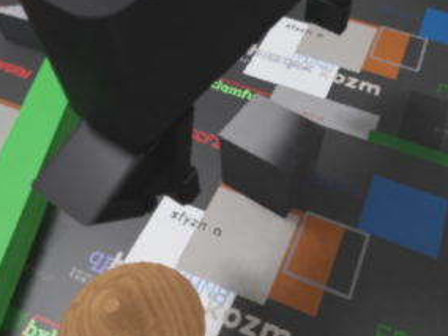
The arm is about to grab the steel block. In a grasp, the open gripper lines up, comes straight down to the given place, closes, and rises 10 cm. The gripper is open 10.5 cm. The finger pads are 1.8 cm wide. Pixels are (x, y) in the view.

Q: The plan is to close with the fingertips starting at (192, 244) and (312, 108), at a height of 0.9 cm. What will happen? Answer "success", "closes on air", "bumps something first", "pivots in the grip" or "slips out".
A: success
